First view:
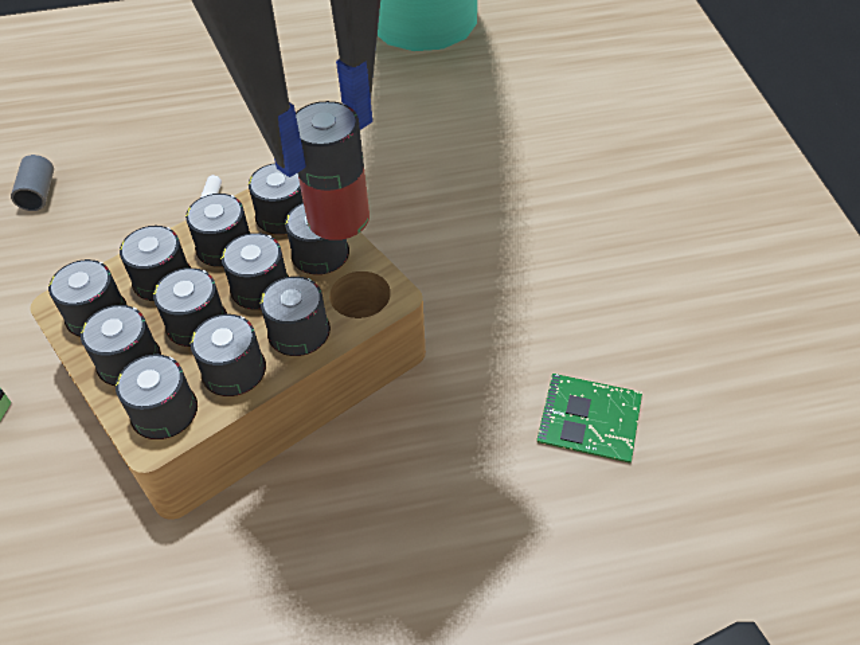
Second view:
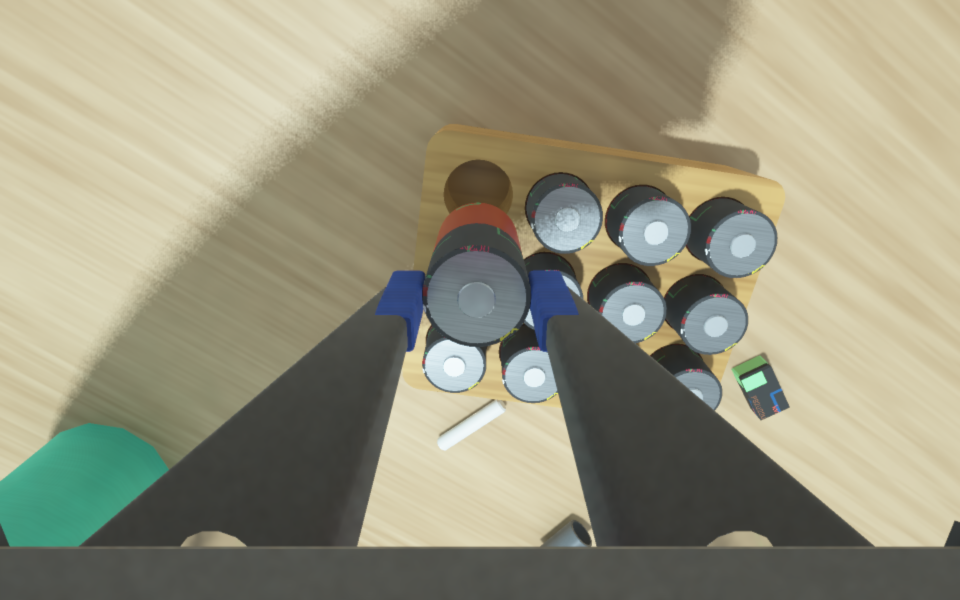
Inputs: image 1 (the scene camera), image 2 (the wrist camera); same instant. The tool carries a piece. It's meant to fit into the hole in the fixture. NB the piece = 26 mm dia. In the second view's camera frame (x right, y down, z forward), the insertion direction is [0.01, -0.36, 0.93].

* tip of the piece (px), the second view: [477, 242]
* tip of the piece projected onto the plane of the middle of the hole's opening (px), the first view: [349, 286]
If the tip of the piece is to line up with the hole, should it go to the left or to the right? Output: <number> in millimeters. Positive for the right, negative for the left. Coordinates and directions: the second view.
0
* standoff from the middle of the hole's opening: 44 mm
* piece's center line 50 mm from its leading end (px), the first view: [323, 122]
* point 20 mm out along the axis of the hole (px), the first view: [355, 264]
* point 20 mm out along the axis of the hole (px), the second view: [477, 205]
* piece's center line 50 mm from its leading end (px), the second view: [476, 298]
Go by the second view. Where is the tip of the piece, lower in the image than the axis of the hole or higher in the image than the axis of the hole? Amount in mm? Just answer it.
lower, 7 mm
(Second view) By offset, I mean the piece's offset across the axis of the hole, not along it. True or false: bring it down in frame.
False
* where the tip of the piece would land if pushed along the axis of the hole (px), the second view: [478, 213]
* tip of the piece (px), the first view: [338, 217]
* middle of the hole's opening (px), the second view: [478, 195]
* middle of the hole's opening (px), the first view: [360, 294]
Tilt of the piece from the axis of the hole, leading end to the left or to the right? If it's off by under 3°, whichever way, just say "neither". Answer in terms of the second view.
neither
